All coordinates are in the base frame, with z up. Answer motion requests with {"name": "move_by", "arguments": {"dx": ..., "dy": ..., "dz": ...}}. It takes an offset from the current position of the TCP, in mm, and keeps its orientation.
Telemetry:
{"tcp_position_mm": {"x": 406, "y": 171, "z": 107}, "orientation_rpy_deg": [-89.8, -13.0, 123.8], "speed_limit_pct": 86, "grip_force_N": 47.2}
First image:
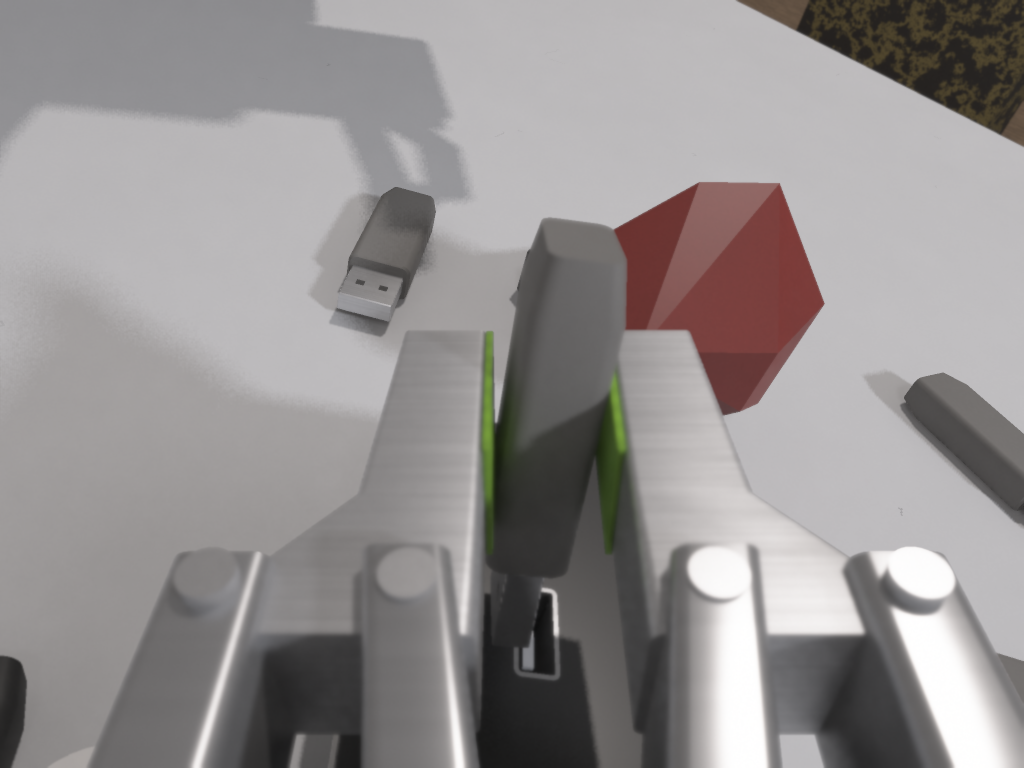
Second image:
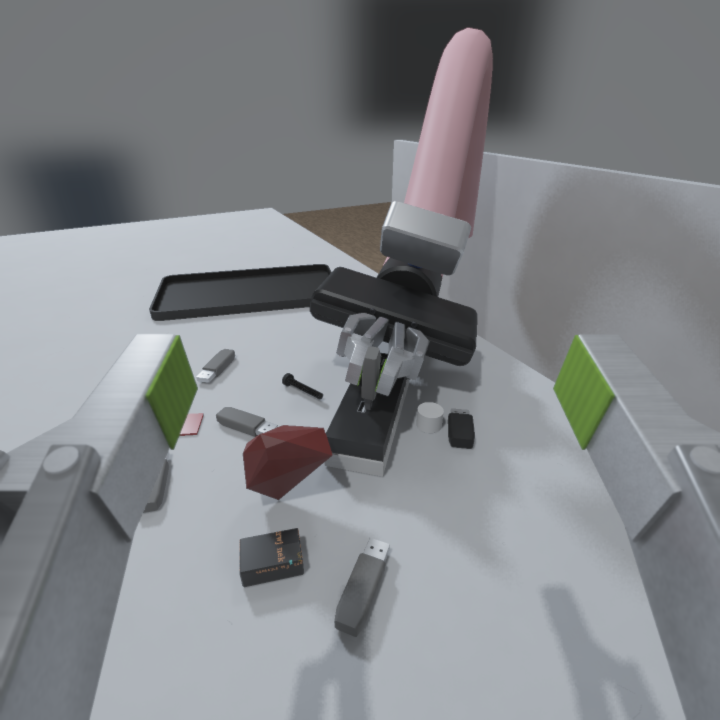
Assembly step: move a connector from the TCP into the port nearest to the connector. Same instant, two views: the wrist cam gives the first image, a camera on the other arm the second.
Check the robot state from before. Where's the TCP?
{"x": 406, "y": 171, "z": 107}
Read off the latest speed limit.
86%
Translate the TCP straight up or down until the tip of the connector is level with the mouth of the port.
{"name": "move_by", "arguments": {"dx": 0, "dy": 0, "dz": -4}}
